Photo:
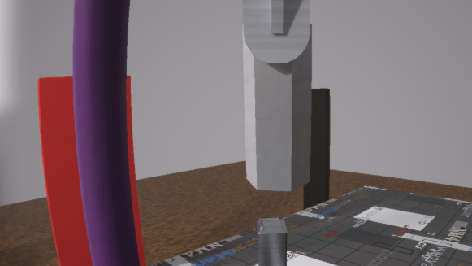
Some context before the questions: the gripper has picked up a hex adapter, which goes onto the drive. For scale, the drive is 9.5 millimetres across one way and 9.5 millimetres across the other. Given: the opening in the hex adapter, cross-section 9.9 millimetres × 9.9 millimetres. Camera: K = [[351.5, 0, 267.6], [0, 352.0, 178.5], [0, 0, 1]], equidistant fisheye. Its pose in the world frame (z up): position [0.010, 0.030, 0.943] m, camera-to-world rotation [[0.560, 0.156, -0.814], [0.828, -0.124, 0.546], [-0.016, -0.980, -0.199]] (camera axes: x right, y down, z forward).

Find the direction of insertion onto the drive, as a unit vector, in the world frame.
[-0.13, 0.08, -0.99]

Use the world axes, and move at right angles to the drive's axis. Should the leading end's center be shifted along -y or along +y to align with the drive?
-y

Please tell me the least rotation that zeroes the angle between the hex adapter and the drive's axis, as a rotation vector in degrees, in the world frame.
[0, 0, 0]

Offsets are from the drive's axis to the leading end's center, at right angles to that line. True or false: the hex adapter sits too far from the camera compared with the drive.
True

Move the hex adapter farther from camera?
No

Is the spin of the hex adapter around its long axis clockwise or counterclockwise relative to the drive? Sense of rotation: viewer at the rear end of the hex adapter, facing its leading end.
Clockwise

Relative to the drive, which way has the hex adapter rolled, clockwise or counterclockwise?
Clockwise

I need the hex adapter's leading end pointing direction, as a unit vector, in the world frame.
[-0.13, 0.08, -0.99]
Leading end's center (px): (277, 180)
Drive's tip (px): (271, 221)
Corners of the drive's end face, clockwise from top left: (259, 217), (282, 216), (284, 226), (260, 227)
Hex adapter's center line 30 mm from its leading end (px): (277, 88)
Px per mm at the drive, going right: 3.0
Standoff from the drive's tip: 12.8 mm
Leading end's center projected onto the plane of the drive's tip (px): (277, 216)
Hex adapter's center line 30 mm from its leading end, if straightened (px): (277, 88)
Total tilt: 0°
